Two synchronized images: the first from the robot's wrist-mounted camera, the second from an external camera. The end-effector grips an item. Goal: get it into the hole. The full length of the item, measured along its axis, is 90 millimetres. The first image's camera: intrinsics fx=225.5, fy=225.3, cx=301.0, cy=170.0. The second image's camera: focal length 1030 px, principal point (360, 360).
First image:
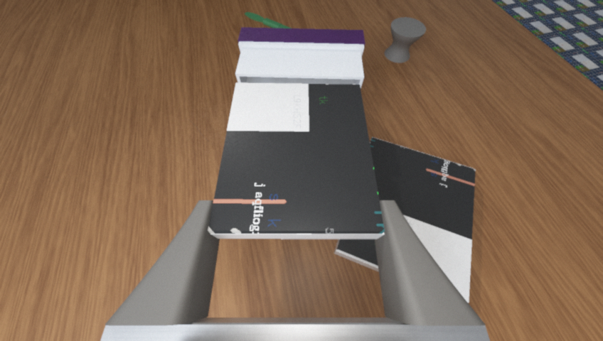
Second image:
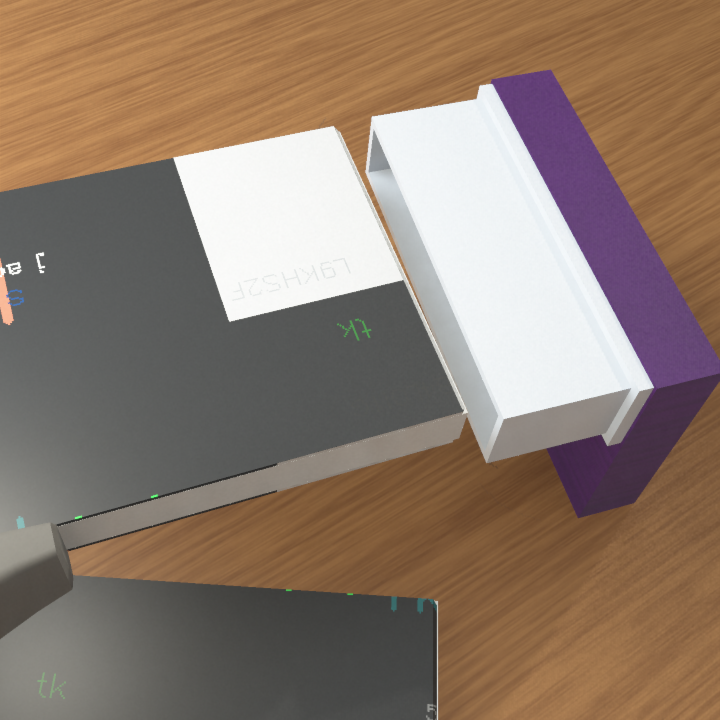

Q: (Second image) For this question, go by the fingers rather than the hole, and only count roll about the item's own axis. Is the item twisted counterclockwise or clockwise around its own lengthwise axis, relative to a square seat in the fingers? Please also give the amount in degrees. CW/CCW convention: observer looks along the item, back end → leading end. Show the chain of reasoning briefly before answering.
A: Across its leading end, its midline runs from (337, 146) to (462, 423)
Square in the fingers, that would run from (337, 148) to (462, 421)
So it's rolled about 1° clockwise
Final answer: 1° clockwise

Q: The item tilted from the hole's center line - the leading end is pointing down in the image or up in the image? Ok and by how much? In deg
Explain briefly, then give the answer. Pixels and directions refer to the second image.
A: Leading end at (394, 273)
50 mm back along its center line: (155, 330)
If it were straight, that would be at (153, 322)
The difference has a component of 7.8 px down in the image
At about 5.14 px/mm, that's 7.8 / 5.14 = 1.5 mm
Its back end leans asin(1.5 / 50) = 2° that way, so its leading end points up in the image
Final answer: 2° up

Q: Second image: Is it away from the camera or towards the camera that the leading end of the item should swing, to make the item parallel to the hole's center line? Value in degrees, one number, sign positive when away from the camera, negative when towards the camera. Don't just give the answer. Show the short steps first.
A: If it were straight, the item would be seen about 74° from end-on
It's seen about 73° from end-on
Its back end leans 74 - 73 = 1° towards the camera, so its leading end points away from the camera
Final answer: -1

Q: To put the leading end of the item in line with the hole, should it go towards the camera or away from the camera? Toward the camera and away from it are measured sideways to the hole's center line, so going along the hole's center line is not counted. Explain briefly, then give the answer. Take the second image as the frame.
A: The second image: leading end at (394, 273), hole at (425, 280)
The first image: leading end at (298, 90), hole at (299, 86)
Let g be the gap along the axis, d the offset away from the second image's camera, and s the offset downward in the second image
s ≈ -2.6 mm
In the second image it looks 6.0 mm out along the axis: 0.95 g + 0.3 d = 6.0
In the first image it looks -0.7 mm across the axis (right is positive): -0.53 d + 0.85 s = -0.7
Solving: g = 7.2 mm, d = -2.8 mm
Final answer: away

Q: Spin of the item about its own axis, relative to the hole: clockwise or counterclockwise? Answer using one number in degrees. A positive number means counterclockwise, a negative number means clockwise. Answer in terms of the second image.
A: -1

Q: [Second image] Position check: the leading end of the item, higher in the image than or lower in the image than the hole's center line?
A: higher

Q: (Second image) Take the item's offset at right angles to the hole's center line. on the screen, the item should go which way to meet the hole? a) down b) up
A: a
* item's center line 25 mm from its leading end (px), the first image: (297, 121)
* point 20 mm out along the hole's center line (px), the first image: (298, 110)
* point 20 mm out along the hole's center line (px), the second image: (335, 298)
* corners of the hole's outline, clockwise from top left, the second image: (373, 128), (498, 415), (484, 451), (368, 172)
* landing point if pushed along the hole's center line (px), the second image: (427, 266)
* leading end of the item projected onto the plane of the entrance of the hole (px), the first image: (298, 82)
